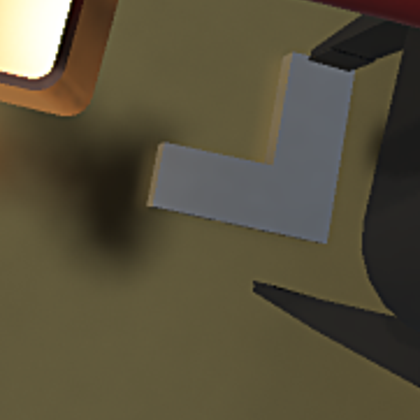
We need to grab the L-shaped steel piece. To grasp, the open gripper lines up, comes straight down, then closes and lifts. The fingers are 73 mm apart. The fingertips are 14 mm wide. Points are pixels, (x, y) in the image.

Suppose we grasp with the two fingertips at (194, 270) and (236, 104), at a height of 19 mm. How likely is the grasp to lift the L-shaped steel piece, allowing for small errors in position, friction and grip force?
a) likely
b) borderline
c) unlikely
c
